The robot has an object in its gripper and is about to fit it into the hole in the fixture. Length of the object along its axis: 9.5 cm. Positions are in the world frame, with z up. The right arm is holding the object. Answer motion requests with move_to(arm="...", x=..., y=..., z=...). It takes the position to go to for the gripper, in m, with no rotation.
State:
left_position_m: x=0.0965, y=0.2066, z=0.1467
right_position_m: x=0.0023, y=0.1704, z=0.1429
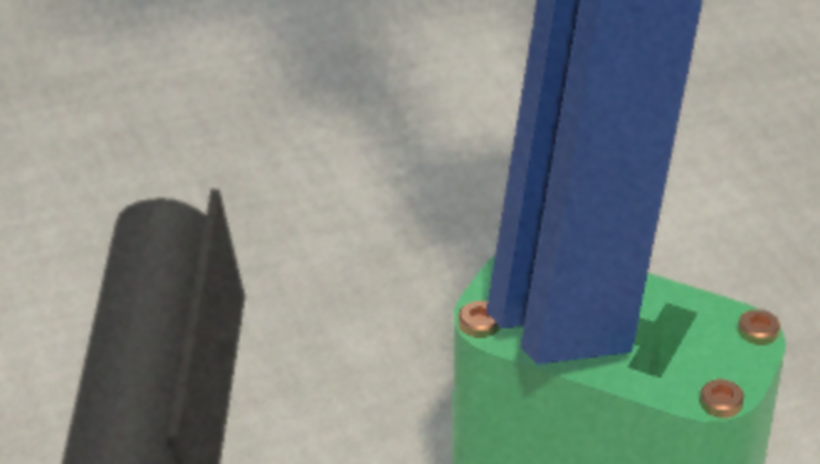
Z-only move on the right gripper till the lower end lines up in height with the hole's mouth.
move_to(arm="right", x=0.0023, y=0.1704, z=0.1397)
